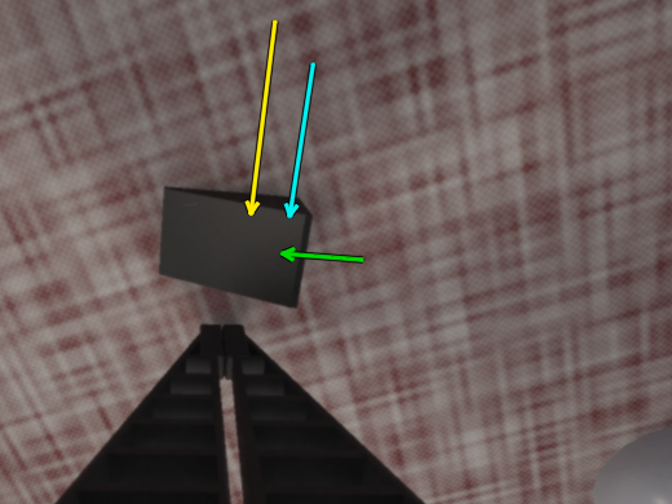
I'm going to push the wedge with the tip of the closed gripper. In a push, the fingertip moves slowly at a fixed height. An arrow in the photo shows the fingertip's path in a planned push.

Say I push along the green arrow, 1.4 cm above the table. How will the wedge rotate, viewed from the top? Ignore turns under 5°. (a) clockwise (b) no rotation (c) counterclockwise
b
